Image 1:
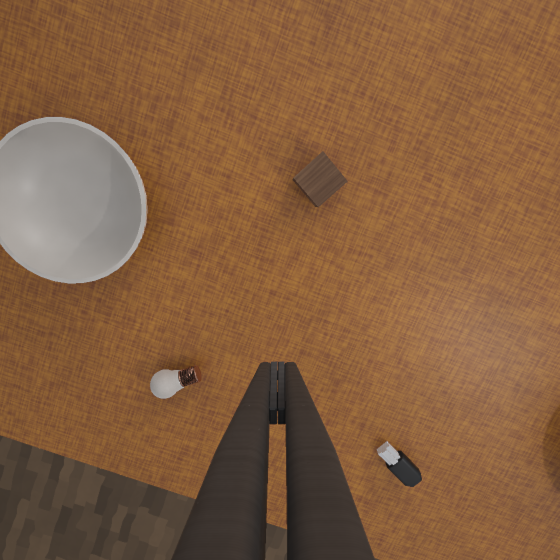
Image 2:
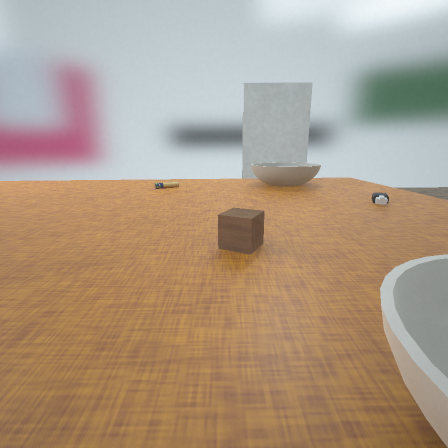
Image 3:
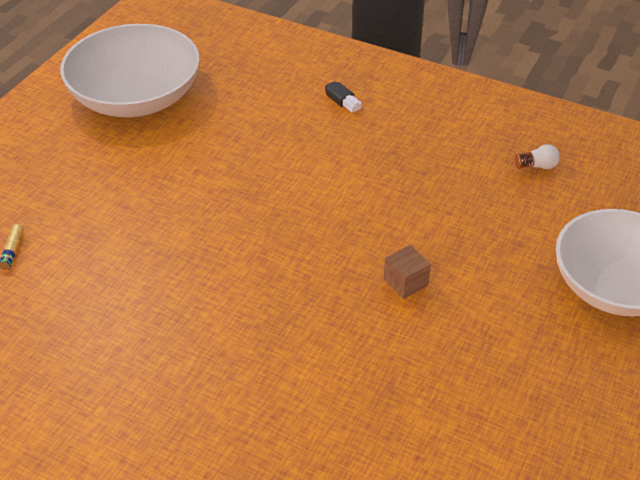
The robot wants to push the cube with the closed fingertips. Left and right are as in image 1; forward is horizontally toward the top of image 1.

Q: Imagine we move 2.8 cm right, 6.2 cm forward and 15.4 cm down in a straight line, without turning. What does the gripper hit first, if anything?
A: The cube
